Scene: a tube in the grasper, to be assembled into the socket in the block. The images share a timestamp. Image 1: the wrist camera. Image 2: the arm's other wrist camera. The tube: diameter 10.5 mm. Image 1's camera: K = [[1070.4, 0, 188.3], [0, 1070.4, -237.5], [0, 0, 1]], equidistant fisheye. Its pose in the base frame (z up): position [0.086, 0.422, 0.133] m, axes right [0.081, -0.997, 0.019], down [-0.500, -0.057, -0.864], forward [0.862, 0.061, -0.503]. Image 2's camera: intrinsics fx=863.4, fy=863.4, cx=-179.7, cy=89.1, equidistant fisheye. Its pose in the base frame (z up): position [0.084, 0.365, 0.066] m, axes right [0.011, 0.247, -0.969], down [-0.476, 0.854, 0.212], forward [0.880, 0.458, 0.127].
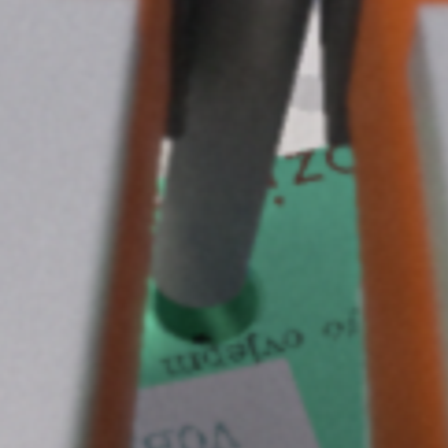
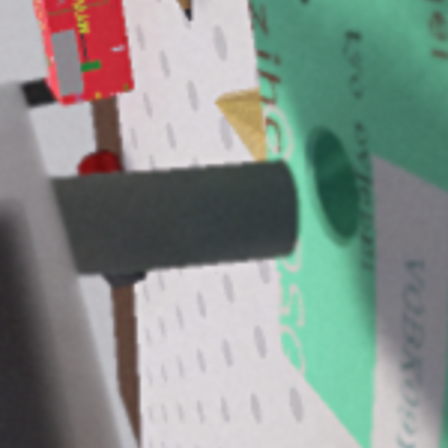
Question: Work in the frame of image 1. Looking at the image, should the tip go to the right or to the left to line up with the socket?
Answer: right
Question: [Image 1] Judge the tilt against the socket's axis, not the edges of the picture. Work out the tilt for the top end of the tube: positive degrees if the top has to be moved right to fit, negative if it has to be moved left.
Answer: -6°
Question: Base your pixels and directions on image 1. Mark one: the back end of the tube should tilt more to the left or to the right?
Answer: left
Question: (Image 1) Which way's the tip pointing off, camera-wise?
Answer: Toward the camera.
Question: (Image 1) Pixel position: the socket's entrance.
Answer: x=206, y=297
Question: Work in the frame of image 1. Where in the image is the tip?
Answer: x=197, y=270
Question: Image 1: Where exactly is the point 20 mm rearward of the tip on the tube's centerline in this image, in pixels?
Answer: x=224, y=142
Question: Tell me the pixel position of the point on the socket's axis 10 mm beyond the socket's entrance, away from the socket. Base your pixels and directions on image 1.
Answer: x=209, y=249
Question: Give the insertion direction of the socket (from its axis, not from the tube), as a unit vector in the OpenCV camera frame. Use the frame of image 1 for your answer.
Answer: [-0.02, 0.86, 0.50]
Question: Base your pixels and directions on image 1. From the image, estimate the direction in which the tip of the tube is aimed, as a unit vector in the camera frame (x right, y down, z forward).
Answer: [-0.13, 0.91, 0.40]
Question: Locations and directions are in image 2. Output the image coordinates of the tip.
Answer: x=283, y=208
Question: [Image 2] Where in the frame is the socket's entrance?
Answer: x=330, y=186
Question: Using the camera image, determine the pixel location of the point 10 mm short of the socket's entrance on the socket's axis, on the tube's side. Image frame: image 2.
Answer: x=248, y=209
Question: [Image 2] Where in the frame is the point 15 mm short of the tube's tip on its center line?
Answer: x=149, y=220
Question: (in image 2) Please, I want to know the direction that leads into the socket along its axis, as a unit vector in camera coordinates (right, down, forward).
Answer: [0.97, -0.21, -0.13]
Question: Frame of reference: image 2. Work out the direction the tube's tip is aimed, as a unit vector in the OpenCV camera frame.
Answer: [0.98, -0.07, -0.18]
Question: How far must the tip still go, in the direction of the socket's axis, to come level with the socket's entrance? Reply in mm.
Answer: 5.8 mm
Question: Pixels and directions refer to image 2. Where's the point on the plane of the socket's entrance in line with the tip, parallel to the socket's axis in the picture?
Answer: x=330, y=195
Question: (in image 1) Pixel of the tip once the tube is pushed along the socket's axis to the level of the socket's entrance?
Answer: x=196, y=296
